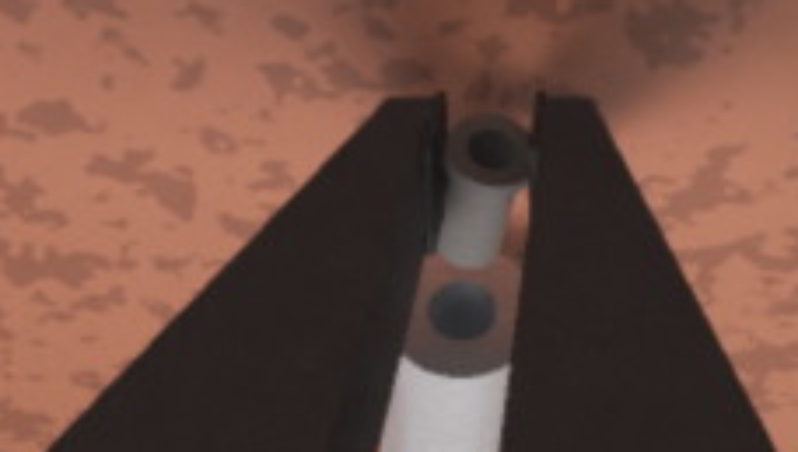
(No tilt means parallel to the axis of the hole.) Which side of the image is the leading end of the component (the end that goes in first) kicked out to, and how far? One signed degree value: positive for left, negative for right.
6.9°
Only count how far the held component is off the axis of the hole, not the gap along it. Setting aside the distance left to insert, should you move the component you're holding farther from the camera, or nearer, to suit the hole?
Nearer
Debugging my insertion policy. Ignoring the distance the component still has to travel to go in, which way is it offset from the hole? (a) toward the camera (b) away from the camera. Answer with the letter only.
b
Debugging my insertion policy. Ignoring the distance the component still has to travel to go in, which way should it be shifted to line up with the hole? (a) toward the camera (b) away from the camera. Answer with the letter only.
a
